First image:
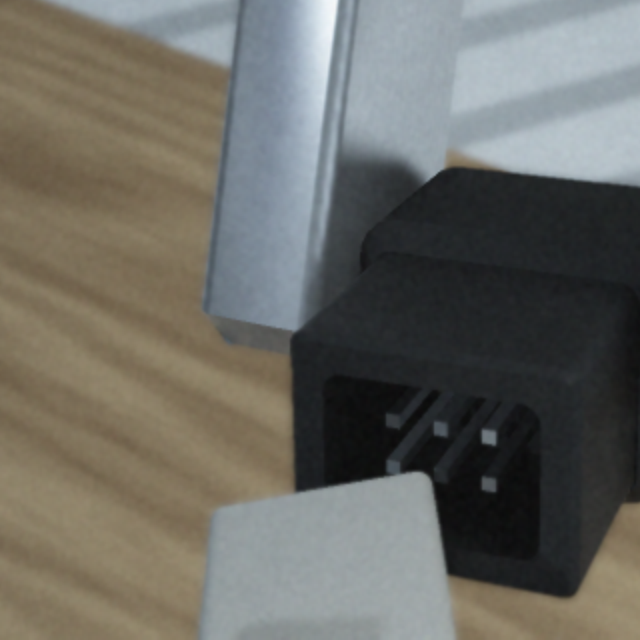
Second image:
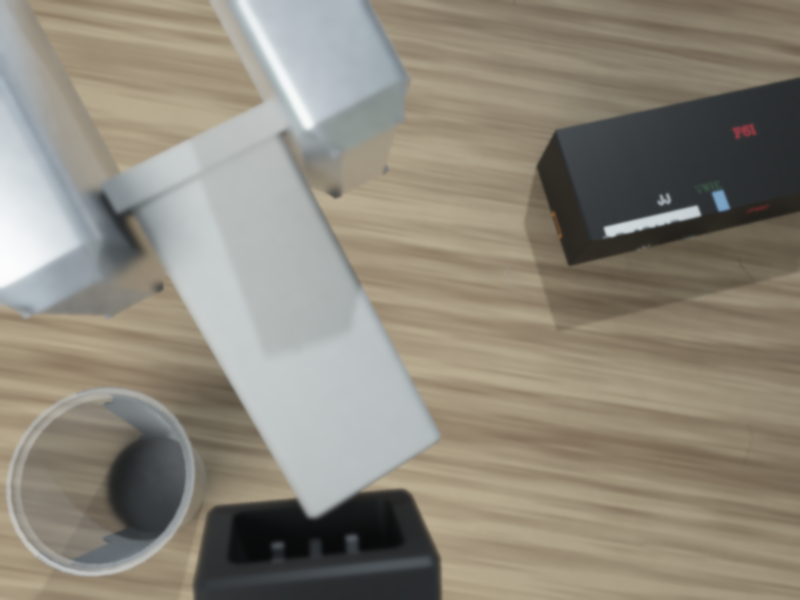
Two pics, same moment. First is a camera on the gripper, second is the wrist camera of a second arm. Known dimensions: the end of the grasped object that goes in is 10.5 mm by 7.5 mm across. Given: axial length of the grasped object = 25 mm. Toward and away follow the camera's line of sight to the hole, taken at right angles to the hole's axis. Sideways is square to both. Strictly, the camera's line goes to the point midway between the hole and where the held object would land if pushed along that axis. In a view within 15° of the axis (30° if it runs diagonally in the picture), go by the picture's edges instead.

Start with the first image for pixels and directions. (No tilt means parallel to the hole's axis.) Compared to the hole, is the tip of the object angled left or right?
Left.
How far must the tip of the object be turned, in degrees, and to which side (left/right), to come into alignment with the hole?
21 degrees, right
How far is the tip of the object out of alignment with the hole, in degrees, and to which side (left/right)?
21 degrees, left
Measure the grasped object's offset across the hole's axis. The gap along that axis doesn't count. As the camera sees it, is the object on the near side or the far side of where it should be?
the far side
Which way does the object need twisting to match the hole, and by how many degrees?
Clockwise, 8°
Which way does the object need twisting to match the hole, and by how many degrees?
Clockwise, 8°
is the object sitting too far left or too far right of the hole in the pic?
too far left
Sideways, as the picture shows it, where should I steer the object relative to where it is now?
Further right
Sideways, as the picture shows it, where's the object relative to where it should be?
Too far left
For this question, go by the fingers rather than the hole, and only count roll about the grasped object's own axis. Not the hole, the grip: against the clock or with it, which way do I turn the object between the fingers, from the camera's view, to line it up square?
with
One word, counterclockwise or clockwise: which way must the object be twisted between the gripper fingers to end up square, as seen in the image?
clockwise
